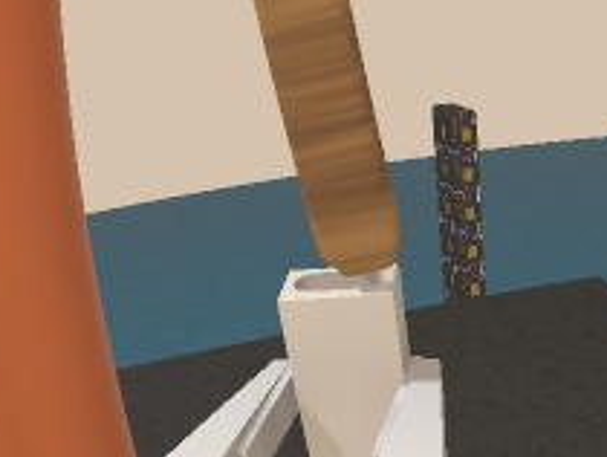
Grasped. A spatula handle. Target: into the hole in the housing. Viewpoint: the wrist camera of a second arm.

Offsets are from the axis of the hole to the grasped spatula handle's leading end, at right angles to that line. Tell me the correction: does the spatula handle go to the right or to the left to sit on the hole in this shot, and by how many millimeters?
To the left, 4.9 millimeters

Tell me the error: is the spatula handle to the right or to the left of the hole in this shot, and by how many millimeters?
To the right, 4.9 millimeters

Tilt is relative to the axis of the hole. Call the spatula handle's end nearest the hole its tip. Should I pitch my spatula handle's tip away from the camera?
Yes.

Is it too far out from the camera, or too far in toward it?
Too far in toward the camera, 3.9 mm.

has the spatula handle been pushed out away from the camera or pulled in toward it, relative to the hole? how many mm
pulled in toward the camera, 3.9 mm

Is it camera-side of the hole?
Yes.

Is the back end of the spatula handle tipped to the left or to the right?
left

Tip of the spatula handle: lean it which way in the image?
Left

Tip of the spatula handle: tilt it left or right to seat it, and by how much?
Left by 7°
